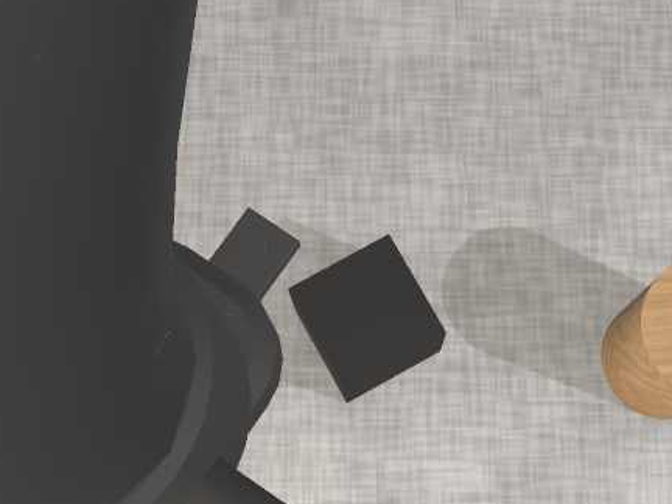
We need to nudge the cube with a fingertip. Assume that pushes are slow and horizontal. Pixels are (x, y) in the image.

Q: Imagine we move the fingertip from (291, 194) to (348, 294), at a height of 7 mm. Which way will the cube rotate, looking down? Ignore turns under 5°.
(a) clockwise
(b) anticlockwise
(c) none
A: c
